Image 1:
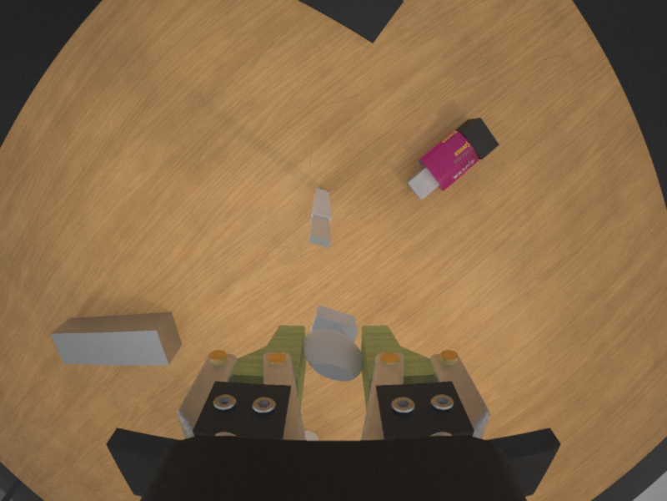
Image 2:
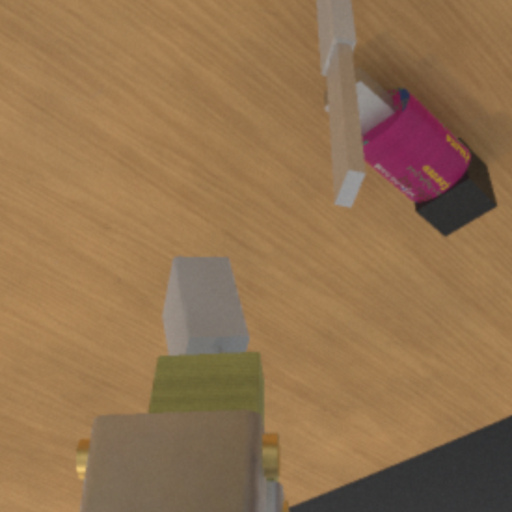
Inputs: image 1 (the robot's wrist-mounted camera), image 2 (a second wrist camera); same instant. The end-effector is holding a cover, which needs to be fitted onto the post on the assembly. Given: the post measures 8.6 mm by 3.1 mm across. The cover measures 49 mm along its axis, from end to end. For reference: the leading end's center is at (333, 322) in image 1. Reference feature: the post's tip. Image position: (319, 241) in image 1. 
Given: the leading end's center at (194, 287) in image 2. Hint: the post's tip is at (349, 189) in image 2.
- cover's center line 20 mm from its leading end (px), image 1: (333, 337)
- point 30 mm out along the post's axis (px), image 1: (318, 266)
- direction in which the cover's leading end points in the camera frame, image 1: [0.00, -0.07, 1.00]
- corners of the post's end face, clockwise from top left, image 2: (348, 169), (365, 173), (351, 207), (334, 204)
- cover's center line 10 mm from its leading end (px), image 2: (203, 331)
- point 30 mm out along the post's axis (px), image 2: (359, 321)
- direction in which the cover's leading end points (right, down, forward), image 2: [-0.22, -0.79, 0.57]
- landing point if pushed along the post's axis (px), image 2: (201, 216)
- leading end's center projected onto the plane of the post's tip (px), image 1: (332, 302)
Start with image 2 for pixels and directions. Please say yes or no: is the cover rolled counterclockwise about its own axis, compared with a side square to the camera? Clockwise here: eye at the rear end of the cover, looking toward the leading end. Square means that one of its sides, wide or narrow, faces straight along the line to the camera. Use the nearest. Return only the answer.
no
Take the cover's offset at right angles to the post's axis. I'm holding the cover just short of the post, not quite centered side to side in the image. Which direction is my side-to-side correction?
Rightward.
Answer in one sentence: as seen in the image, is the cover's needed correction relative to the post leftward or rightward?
Its needed correction is rightward.
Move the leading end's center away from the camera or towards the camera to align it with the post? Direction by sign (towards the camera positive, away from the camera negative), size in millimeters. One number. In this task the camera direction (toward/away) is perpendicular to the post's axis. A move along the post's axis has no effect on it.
+7.5
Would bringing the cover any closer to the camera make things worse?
No
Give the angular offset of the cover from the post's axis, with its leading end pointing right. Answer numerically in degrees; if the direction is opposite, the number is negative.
-13
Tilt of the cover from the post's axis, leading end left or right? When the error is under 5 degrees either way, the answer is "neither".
left
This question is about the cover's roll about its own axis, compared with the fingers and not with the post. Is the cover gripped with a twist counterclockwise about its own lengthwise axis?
no
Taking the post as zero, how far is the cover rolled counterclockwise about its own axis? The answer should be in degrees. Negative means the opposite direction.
-1
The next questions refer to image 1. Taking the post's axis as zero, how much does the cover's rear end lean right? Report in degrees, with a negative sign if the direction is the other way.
-1
